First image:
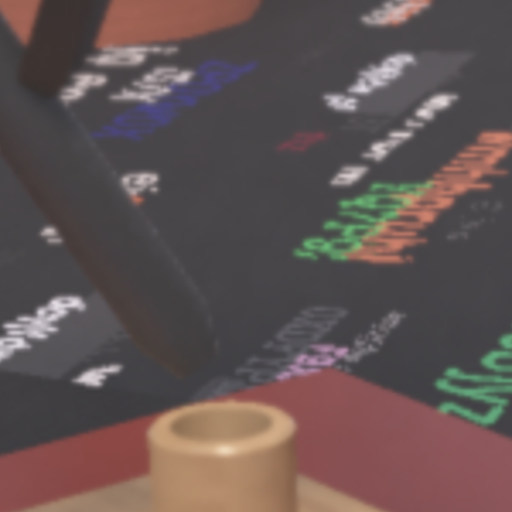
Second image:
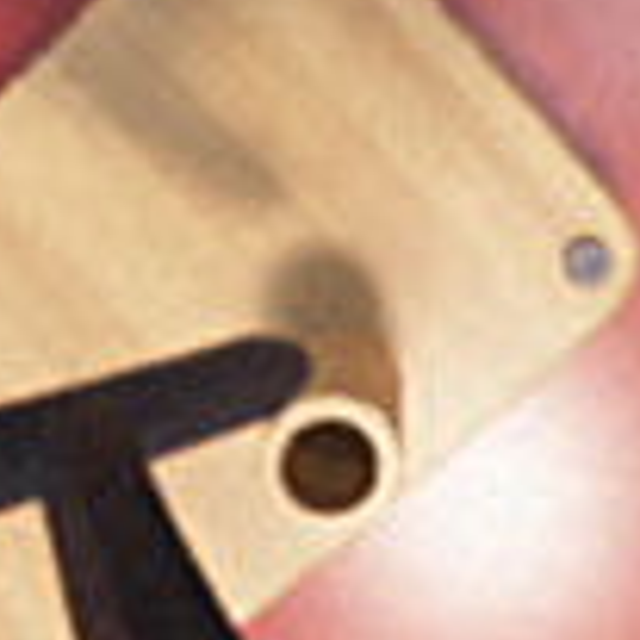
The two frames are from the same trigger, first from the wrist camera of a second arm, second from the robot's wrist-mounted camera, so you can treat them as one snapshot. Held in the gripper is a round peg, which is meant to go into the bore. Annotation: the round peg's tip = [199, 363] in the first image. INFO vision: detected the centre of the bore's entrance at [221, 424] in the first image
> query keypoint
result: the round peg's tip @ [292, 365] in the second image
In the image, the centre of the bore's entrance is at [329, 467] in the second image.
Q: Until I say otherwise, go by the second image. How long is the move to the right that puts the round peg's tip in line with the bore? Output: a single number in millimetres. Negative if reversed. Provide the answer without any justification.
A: 4.4
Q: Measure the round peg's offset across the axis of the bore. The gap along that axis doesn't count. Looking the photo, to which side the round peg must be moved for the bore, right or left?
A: Right
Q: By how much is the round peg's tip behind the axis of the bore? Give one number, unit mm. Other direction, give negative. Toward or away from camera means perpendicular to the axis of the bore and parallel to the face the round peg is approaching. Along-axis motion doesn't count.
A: -8.1
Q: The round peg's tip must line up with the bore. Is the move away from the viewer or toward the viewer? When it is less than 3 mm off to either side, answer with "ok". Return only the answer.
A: away
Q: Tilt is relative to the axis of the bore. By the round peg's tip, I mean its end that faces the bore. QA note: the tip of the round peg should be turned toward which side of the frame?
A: Left
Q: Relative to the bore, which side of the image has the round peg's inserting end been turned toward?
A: Right
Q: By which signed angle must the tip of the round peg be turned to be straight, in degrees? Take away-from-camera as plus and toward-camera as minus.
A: +5°
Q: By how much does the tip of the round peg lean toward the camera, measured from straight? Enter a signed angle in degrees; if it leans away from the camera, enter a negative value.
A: 5°
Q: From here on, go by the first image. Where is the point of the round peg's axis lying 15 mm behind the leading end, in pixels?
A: [95, 216]
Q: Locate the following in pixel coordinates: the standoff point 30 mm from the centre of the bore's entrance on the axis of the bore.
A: [205, 60]
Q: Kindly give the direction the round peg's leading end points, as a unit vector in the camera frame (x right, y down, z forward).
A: [0.56, 0.82, 0.14]
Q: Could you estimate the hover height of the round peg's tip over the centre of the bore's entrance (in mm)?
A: 2.2
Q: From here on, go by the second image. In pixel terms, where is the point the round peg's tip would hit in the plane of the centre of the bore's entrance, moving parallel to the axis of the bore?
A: [294, 358]
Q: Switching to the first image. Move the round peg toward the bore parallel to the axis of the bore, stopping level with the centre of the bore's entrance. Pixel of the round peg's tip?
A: [200, 388]
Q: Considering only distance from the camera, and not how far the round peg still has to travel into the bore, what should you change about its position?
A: Move it closer to the camera
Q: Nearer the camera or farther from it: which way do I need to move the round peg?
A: Nearer the camera.
